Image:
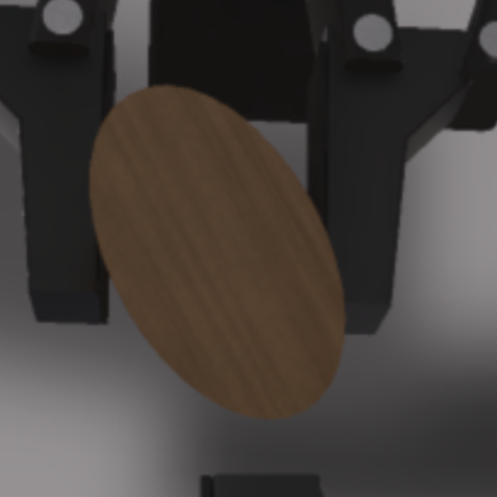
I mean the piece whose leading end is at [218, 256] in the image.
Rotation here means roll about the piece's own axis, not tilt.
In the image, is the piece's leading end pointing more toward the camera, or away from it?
toward

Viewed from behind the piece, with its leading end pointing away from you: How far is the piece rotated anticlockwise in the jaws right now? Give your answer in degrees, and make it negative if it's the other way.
-32

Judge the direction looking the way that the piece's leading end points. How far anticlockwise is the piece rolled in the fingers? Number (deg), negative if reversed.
-32

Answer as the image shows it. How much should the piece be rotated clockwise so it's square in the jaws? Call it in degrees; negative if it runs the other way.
32

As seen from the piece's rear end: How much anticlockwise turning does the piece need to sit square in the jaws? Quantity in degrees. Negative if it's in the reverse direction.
32
